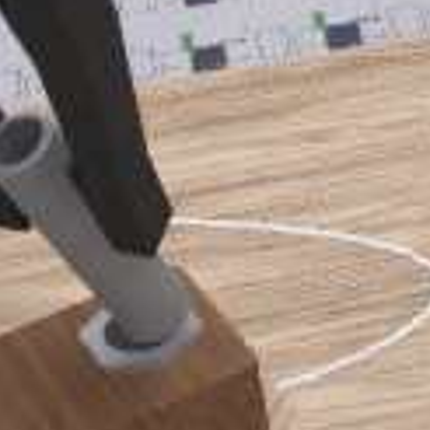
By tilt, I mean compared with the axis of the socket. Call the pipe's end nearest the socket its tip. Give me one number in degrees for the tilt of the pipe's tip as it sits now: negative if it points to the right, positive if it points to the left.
-19°
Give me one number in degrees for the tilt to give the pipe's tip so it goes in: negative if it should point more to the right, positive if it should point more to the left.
+19°
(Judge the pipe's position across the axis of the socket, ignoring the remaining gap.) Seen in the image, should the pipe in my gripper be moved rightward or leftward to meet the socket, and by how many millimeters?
Leftward, 5.4 mm
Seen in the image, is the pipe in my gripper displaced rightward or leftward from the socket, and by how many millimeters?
Rightward, 5.4 mm
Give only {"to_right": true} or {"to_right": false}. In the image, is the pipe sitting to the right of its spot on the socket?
{"to_right": true}
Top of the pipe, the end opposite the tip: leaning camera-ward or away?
Camera-ward
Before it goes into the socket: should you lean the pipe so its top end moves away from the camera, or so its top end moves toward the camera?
away
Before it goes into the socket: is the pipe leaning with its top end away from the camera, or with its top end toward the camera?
toward
